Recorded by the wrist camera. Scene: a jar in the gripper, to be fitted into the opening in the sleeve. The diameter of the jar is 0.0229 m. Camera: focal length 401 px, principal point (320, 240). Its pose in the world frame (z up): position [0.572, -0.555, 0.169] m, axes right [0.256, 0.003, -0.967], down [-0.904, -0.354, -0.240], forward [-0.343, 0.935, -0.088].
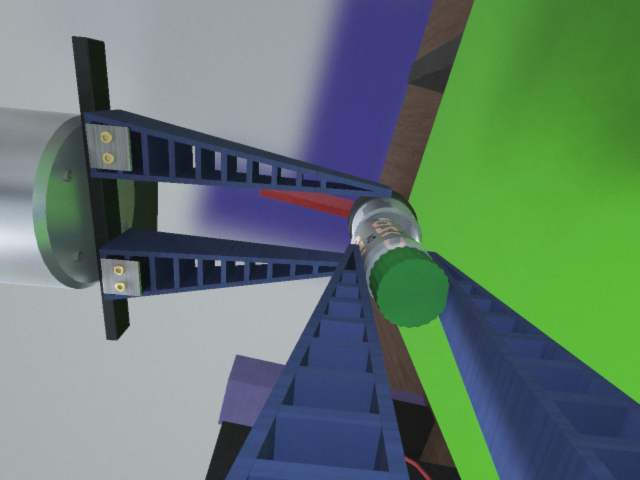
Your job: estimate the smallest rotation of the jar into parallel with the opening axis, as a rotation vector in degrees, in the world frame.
[-5, 0, -5]
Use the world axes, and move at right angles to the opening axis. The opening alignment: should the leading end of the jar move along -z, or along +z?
-z
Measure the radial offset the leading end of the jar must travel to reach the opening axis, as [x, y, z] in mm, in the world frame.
[0.9, -0.2, -4.5]
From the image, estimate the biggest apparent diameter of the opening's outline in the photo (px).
58
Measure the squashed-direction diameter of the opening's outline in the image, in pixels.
53
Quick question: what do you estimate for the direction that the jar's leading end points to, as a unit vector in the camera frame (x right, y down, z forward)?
[-0.07, -0.29, 0.96]
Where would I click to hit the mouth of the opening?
(387, 240)
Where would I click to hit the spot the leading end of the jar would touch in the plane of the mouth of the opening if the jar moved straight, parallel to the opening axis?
(376, 239)
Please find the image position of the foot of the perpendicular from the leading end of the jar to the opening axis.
(389, 244)
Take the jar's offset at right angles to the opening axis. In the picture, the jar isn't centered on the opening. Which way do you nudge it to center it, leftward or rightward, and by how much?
Rightward, 4.2 mm
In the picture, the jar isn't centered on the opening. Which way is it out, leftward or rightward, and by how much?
Leftward, 4.2 mm
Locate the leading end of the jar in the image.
(377, 243)
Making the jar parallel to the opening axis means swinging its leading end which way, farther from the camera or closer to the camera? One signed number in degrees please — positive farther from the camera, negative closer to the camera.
-1
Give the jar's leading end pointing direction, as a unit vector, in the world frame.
[-0.09, 0.99, 0.05]
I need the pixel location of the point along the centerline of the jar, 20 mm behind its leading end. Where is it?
(389, 260)
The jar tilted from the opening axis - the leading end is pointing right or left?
left
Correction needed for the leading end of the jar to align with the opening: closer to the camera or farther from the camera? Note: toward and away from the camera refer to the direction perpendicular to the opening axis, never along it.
farther
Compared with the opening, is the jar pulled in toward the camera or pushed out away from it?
Pulled in
